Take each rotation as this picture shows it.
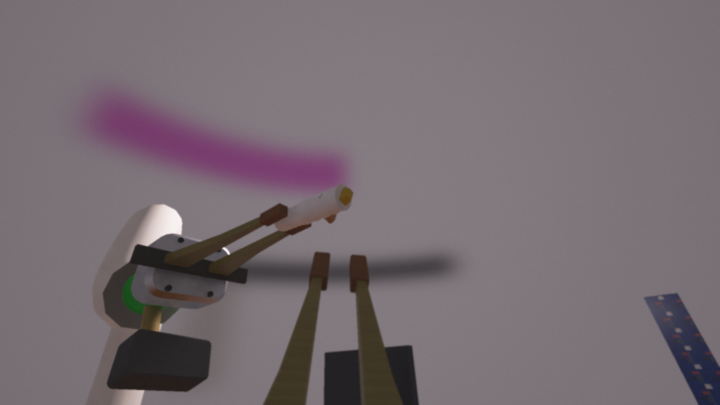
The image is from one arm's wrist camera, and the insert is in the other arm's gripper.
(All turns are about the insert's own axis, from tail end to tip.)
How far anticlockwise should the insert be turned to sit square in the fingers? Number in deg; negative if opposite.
+20
